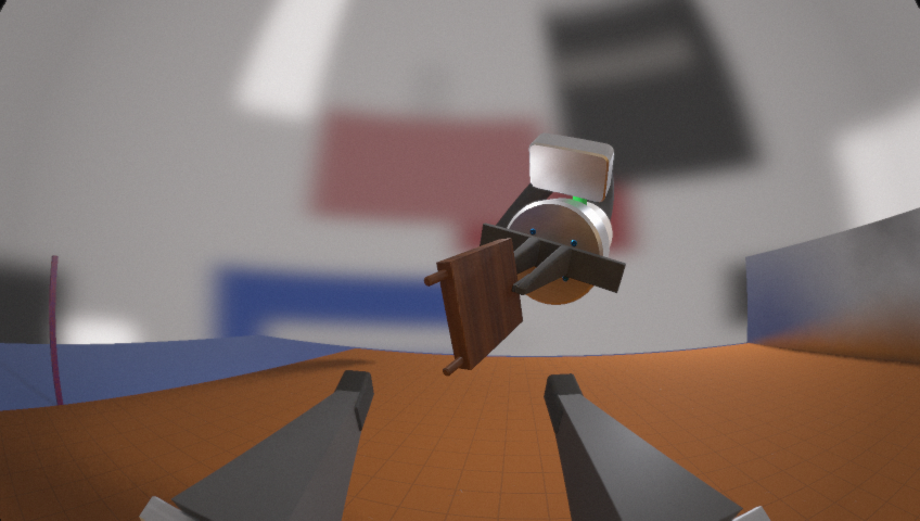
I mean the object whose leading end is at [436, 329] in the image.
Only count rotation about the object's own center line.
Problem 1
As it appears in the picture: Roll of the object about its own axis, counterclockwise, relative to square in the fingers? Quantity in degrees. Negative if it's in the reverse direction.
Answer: 20
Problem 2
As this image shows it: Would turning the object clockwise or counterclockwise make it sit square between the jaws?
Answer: clockwise
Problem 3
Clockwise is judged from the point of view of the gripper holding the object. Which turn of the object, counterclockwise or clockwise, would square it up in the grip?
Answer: counterclockwise
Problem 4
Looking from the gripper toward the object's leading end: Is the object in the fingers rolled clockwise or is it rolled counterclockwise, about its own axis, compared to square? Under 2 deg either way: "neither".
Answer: clockwise
